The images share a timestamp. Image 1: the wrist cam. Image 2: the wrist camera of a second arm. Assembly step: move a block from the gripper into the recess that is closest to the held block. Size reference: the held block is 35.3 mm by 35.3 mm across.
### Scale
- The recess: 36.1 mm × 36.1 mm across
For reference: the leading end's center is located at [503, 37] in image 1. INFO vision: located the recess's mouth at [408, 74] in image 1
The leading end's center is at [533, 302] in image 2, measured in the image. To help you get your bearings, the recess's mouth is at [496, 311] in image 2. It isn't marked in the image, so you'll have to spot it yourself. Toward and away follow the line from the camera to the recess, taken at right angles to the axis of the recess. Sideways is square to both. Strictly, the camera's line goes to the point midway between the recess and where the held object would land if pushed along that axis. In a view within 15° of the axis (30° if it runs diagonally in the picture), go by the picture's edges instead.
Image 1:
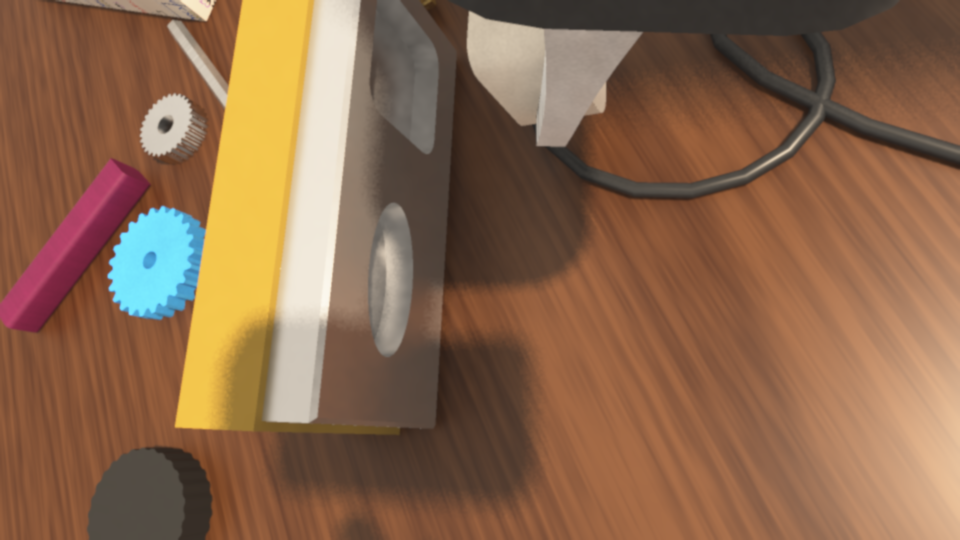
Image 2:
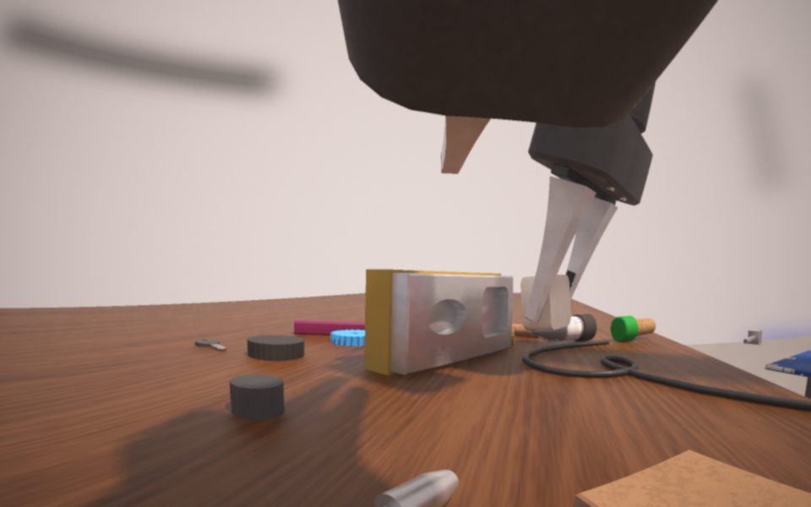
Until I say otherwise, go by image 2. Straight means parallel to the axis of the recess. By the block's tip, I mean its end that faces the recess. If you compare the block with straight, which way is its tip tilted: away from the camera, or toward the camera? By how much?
Away from the camera, 1.6 degrees

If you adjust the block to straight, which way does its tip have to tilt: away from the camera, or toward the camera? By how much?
Toward the camera, 1.6 degrees

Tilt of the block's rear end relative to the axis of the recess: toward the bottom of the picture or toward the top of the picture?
Up
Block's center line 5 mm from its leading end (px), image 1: [522, 33]
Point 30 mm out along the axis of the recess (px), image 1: [512, 54]
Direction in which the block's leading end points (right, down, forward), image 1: [-0.89, 0.06, 0.45]
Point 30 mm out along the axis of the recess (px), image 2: [532, 313]
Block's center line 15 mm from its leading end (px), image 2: [553, 301]
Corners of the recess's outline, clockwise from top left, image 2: [483, 286], [508, 286], [507, 333], [481, 338]
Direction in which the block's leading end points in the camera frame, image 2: [-0.70, 0.11, 0.70]
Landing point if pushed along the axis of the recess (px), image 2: [496, 300]
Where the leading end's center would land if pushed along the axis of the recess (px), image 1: [394, 59]
